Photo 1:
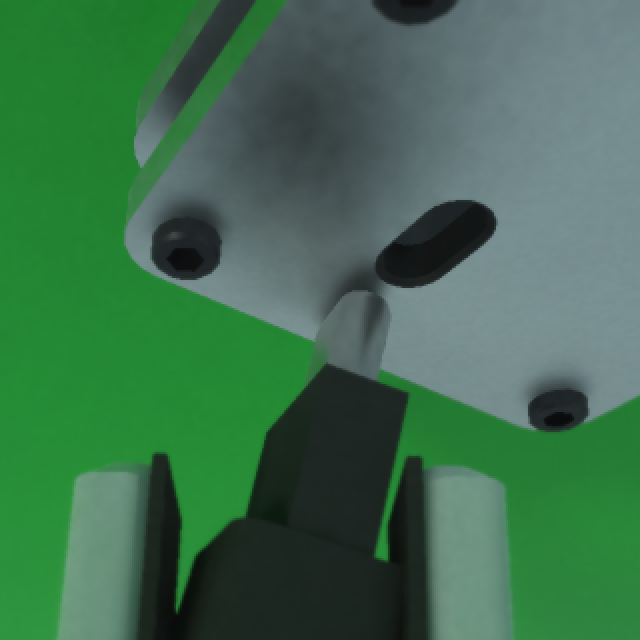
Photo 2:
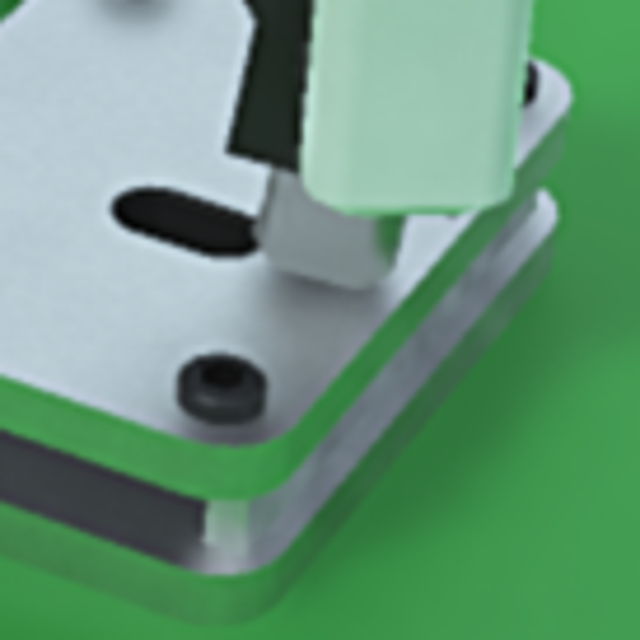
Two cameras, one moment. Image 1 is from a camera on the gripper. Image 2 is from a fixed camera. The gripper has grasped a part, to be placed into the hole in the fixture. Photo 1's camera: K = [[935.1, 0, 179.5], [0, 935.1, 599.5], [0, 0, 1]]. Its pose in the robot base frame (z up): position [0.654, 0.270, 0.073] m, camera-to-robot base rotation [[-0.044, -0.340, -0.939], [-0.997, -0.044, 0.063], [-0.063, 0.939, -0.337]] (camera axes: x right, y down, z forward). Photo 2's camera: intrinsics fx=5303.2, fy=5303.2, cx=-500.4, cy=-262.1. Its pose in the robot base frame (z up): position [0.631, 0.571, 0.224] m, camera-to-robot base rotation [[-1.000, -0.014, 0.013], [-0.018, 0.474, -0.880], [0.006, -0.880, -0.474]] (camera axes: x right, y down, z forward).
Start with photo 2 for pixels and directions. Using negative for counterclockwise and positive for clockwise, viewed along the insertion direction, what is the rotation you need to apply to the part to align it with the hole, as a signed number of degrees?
+15°
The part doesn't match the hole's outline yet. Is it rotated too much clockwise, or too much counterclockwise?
It's rotated too much counterclockwise.
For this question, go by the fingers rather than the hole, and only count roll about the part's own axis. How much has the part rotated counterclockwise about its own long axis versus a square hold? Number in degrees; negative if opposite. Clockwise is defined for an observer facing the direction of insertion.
-19
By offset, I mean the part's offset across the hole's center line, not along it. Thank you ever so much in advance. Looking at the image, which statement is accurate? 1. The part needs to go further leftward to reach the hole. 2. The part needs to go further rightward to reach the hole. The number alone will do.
1
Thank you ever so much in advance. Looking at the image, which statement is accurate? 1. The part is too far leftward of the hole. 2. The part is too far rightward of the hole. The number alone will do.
2
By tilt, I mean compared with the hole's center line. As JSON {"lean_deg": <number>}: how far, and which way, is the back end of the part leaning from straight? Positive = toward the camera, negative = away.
{"lean_deg": 10}
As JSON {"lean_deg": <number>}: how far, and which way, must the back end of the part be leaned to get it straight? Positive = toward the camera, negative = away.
{"lean_deg": -10}
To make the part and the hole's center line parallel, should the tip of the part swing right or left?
Right
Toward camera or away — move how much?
4.2 mm away from the camera.
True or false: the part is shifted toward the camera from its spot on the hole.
True
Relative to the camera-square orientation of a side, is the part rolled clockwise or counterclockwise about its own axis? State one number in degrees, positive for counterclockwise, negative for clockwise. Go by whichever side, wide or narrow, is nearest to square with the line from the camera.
-2
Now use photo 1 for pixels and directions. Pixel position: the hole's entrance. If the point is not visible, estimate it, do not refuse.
(433, 246)
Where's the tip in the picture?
(355, 316)
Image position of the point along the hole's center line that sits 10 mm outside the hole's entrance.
(437, 343)
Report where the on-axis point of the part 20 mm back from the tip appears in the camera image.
(310, 507)
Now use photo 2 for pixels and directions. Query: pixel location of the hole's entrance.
(188, 222)
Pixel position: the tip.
(322, 257)
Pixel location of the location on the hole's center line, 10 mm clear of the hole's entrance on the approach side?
(198, 103)
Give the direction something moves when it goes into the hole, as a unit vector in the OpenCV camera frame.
[-0.01, 0.88, 0.47]
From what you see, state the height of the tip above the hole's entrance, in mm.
0.9
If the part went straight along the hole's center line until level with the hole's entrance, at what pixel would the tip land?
(321, 268)
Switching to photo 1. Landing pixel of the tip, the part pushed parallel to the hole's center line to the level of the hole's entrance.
(355, 308)
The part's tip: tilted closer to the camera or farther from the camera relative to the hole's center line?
Closer
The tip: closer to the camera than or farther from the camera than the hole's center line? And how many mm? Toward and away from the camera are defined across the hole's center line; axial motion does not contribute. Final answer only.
7.7 mm farther
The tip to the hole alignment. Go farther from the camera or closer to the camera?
Closer
